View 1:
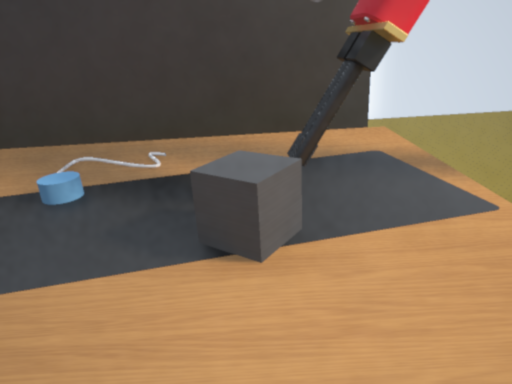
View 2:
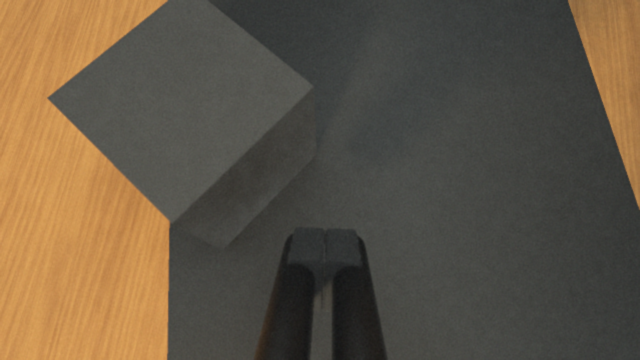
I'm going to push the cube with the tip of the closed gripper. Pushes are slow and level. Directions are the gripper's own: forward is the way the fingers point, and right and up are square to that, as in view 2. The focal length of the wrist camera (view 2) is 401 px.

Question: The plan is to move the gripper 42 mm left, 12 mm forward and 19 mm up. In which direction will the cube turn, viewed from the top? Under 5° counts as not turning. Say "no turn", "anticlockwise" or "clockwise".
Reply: clockwise
